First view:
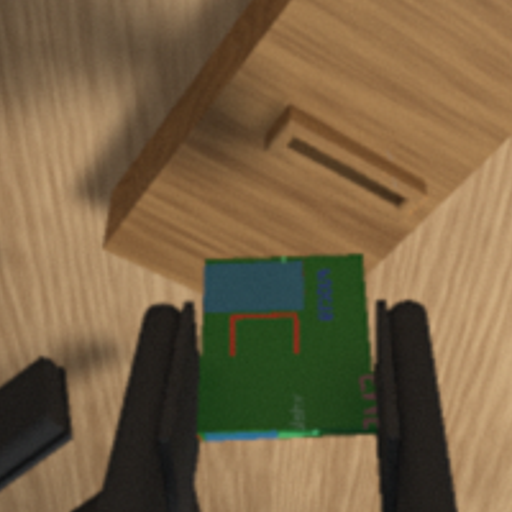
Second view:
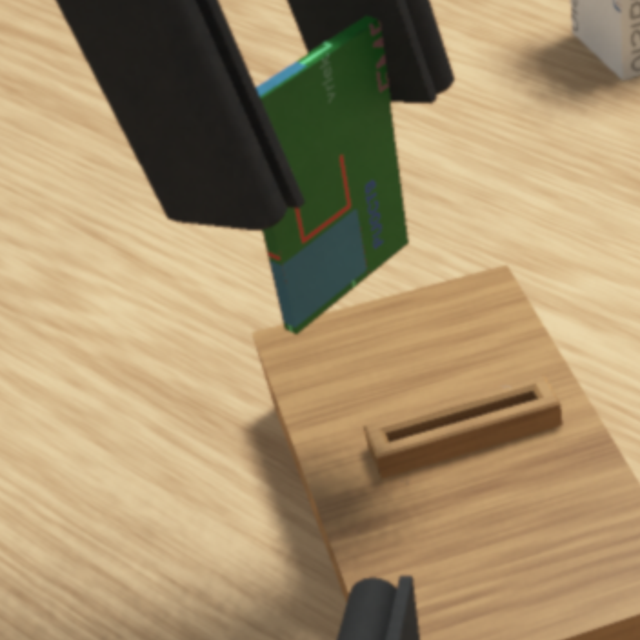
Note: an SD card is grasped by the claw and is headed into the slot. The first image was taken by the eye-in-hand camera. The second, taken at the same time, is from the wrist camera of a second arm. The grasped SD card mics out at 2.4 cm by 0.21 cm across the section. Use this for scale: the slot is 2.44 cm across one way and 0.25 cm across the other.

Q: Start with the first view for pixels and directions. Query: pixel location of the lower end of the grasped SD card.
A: [284, 260]
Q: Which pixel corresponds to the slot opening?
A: [347, 175]
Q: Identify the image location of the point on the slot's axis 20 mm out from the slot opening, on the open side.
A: [352, 255]
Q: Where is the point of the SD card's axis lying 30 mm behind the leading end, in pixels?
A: [287, 422]
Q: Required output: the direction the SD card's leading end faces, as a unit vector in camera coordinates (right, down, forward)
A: [-0.05, -0.78, 0.63]
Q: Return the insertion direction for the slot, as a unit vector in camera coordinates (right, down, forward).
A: [-0.03, -0.75, 0.66]
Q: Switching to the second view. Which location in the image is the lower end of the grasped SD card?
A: [349, 286]
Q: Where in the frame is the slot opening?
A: [462, 413]
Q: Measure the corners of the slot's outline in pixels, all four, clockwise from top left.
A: [384, 429], [533, 386], [538, 396], [388, 439]
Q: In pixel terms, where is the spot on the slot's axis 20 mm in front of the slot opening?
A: [445, 306]
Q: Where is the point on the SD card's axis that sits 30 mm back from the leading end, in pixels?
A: [311, 74]
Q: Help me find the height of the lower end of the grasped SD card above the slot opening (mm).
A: 27.9 mm
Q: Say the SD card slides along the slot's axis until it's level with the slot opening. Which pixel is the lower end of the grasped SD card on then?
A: [383, 438]
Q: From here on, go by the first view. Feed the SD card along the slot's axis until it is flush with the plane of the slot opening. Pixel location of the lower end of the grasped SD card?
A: [284, 144]
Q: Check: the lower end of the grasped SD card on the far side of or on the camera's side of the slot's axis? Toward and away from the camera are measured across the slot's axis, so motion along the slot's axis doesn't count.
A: camera's side
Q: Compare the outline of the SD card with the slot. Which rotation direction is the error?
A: Counterclockwise
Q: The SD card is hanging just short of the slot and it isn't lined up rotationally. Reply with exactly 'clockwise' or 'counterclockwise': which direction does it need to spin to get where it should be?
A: clockwise
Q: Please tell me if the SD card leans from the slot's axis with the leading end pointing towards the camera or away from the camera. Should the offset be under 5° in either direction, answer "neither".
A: neither
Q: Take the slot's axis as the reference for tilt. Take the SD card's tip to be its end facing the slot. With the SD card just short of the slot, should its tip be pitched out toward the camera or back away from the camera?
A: Back away from the camera
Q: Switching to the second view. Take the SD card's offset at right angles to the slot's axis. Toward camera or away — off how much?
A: 2.9 mm toward the camera.
